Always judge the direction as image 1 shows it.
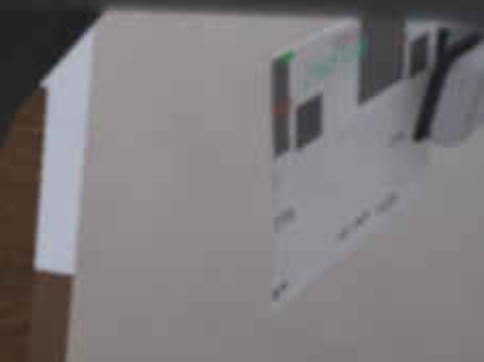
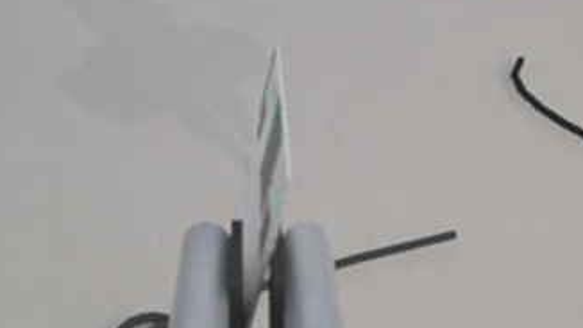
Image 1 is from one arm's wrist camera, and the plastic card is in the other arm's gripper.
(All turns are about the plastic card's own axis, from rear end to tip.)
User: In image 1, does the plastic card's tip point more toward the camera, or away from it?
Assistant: Toward
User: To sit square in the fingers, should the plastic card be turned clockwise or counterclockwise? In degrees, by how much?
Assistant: Clockwise, 13°
